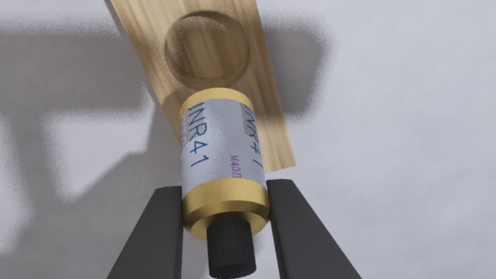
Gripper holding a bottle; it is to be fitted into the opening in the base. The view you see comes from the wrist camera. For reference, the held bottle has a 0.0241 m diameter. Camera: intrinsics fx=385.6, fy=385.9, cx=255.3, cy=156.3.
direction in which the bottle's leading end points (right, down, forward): [-0.13, -0.82, 0.55]
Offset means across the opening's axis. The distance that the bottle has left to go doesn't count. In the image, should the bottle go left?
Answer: Yes
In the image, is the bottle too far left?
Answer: No
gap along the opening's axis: 30.0 mm
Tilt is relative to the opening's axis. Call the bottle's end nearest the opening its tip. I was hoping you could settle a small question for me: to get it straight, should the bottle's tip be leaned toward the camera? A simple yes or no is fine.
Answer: No
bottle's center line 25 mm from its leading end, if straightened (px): (218, 155)
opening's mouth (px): (207, 55)
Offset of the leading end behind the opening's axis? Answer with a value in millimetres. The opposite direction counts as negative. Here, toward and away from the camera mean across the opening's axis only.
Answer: 5.8
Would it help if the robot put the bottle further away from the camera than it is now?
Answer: No
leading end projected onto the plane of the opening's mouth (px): (214, 69)
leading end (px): (216, 109)
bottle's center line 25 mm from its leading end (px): (223, 172)
